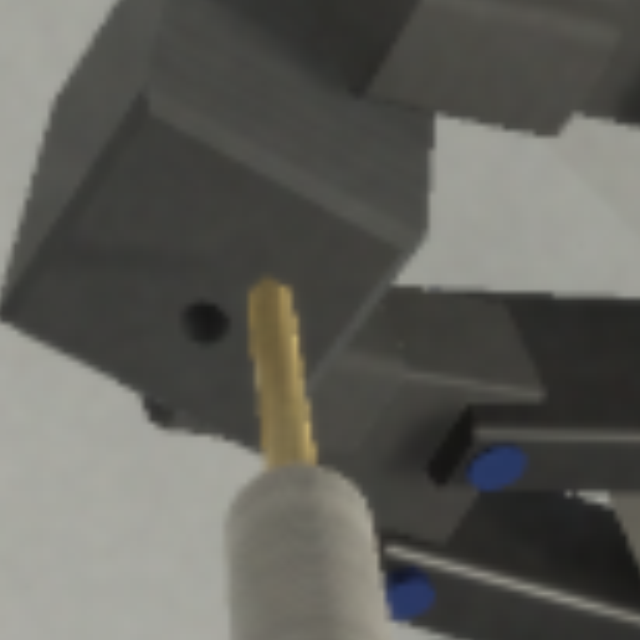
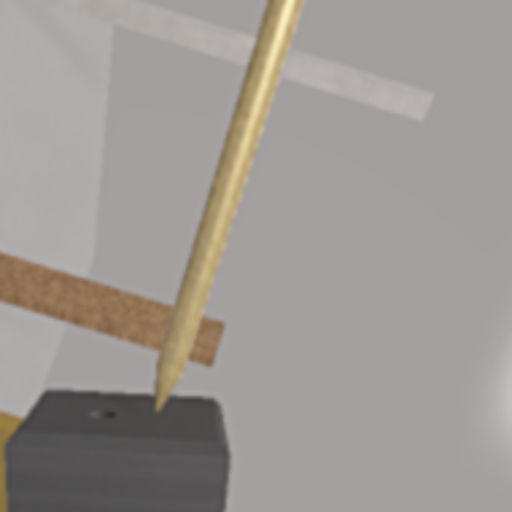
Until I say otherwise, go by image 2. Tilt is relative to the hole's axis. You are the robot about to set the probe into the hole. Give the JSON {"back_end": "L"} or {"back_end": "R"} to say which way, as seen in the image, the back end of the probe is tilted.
{"back_end": "R"}
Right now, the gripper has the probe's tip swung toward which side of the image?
Left
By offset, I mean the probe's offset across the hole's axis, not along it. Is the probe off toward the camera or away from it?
toward
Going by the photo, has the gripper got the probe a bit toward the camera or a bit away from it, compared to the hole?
A bit toward the camera, 1.8 mm.
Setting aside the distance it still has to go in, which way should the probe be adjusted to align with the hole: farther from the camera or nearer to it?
Farther
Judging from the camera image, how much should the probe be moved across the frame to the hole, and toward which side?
5.7 mm toward the left
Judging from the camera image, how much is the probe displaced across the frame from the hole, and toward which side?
5.7 mm toward the right
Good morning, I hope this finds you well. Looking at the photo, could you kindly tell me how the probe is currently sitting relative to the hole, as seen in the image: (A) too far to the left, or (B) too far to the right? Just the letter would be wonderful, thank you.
B
